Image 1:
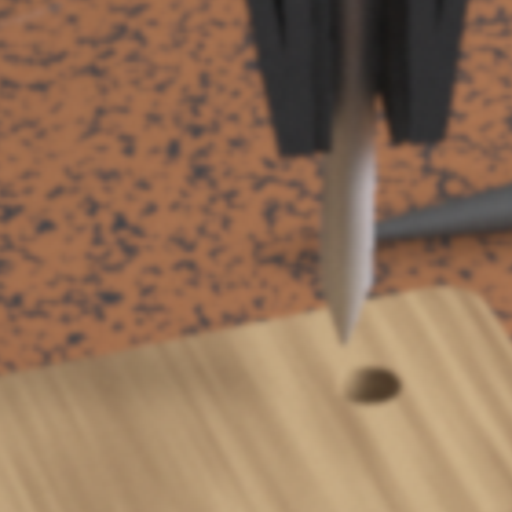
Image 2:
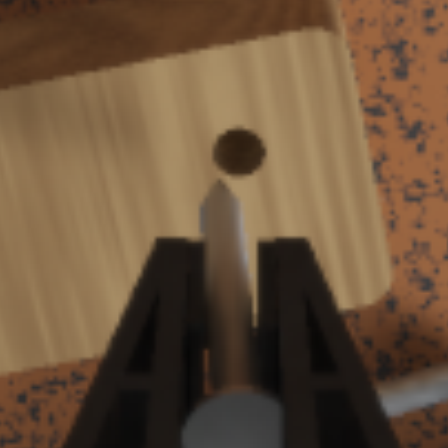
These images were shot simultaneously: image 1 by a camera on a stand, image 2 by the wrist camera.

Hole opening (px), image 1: (368, 385)
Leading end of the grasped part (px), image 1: (343, 343)
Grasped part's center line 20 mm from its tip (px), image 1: (348, 163)
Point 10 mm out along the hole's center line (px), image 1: (368, 297)
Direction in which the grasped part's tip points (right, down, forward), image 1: [0.04, 0.78, 0.63]
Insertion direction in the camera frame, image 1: [0.07, 0.79, 0.61]
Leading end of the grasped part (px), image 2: (218, 181)
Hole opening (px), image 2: (239, 152)
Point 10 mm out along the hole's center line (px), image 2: (241, 191)
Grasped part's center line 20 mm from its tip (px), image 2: (226, 271)
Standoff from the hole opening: 5.6 mm
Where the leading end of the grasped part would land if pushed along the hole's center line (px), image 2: (218, 159)
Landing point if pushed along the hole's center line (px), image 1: (343, 392)
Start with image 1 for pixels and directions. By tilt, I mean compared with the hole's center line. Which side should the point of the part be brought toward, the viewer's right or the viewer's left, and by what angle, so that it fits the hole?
The viewer's right, 2°
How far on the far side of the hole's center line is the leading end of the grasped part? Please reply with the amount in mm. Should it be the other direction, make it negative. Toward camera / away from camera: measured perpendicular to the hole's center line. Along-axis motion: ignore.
-1.1
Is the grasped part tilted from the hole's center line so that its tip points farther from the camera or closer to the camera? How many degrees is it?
1° farther
